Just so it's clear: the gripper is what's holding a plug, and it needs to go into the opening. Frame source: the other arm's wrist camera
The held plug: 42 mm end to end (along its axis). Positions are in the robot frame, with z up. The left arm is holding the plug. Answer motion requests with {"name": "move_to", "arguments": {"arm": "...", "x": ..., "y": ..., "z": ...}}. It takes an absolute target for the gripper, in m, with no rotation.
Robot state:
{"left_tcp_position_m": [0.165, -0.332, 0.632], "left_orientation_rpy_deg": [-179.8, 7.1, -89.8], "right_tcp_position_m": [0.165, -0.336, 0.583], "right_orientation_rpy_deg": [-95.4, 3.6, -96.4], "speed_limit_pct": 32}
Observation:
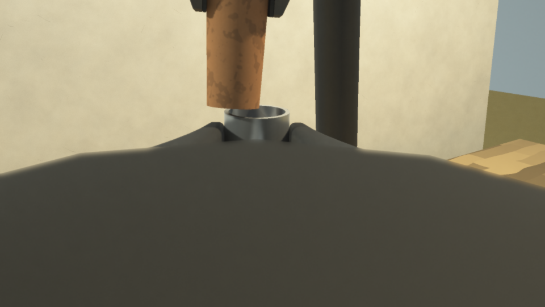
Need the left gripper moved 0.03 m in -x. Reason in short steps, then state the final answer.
Now at [0.165, -0.332, 0.632]
Move by [-0.030, 0.000, 0.000]
x: 0.165 - 0.030 = 0.135
y: -0.332 + 0.000 = -0.332
z: 0.632 + 0.000 = 0.632
So: {"name": "move_to", "arguments": {"arm": "left", "x": 0.135, "y": -0.332, "z": 0.632}}
